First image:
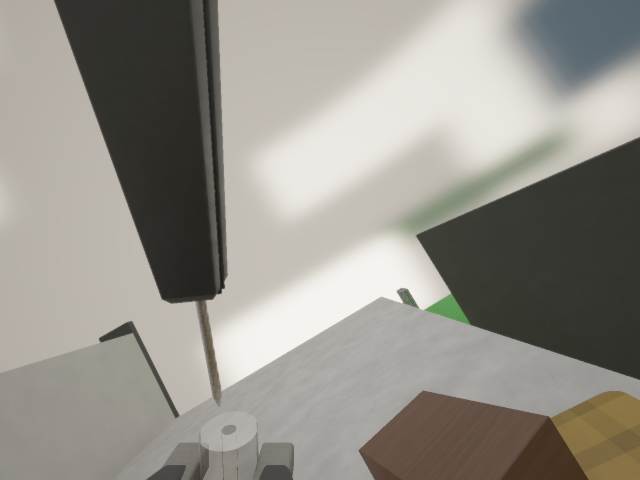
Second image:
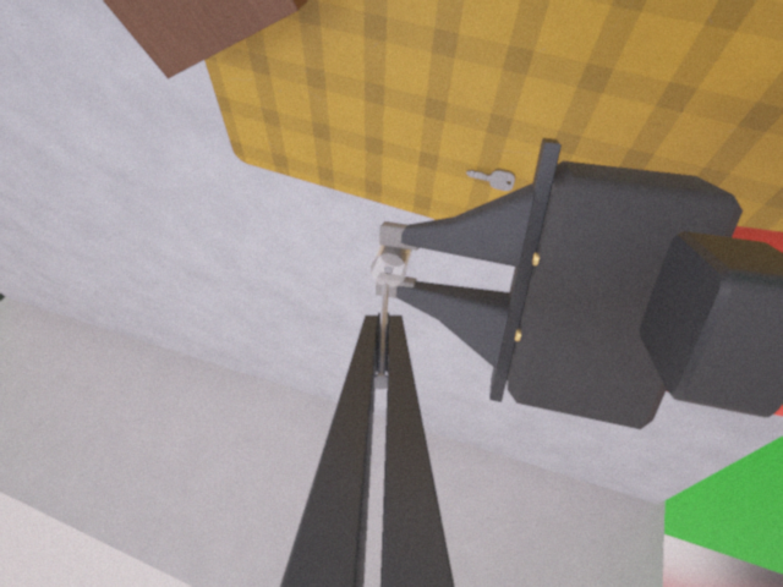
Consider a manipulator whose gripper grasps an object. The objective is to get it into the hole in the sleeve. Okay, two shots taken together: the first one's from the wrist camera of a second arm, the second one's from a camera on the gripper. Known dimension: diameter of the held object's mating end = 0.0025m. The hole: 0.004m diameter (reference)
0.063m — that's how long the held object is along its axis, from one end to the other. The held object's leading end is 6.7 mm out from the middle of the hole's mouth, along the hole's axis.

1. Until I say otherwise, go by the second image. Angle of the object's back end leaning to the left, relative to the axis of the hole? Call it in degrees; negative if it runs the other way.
-8

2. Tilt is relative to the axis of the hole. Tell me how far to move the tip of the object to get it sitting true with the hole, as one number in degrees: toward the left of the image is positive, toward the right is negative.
-8°

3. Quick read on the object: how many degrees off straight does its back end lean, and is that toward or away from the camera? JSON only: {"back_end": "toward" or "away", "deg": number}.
{"back_end": "away", "deg": 3}

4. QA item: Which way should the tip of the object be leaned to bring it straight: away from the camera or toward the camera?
The tip should be leaned 3° away from the camera.

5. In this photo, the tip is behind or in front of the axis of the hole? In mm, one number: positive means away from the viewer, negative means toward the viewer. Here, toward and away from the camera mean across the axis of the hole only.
2.3

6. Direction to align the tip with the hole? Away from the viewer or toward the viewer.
toward
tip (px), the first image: x=219, y=406
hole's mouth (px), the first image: x=229, y=429
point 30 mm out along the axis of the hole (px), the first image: x=225, y=323
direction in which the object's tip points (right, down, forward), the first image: [0.08, 0.97, 0.23]
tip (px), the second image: x=385, y=281
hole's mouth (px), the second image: x=388, y=270
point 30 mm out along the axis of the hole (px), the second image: x=377, y=300
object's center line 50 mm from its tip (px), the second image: x=382, y=355
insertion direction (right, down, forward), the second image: [0.13, -0.42, 0.90]
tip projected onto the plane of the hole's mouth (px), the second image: x=388, y=275
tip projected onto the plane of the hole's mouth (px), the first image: x=220, y=429
